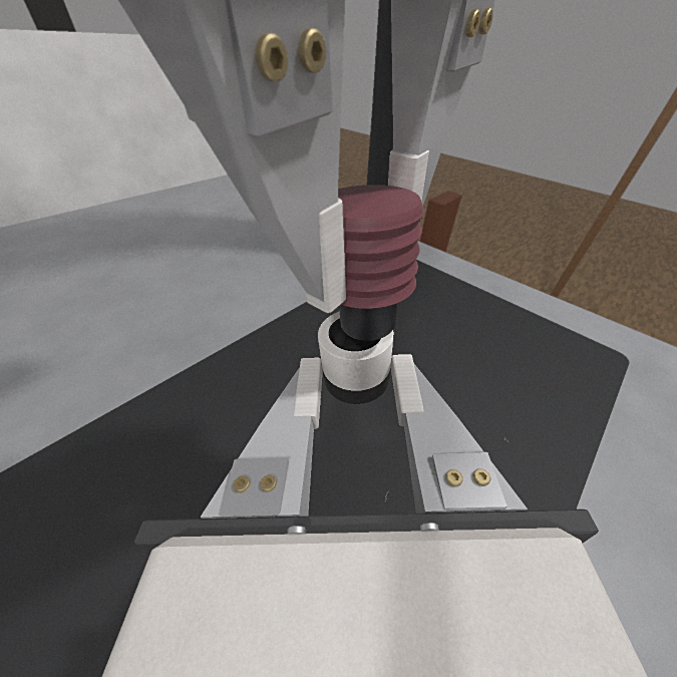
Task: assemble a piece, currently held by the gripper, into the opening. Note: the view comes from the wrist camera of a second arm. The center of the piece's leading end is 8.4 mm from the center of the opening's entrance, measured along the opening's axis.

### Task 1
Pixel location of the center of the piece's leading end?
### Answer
(368, 323)
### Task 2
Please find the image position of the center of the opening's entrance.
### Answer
(355, 331)
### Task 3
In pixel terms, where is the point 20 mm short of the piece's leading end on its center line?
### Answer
(367, 277)
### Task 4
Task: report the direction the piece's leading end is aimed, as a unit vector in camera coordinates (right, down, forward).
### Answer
[0.05, 0.75, 0.66]
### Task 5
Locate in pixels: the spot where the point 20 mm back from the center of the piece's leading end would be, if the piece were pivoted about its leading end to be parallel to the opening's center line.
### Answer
(368, 279)
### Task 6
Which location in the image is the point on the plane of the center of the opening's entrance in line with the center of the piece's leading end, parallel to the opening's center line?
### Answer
(367, 339)
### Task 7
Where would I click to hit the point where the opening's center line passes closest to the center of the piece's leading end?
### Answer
(355, 316)
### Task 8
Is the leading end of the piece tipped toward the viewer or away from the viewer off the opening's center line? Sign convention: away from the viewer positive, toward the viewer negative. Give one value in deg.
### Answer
-4
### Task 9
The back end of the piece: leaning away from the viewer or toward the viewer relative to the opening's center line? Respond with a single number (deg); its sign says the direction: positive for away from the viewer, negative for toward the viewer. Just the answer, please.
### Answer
+4
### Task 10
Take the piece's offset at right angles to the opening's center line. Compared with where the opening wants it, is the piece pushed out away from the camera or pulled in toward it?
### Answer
Pulled in
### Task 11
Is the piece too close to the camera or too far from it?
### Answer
Too close
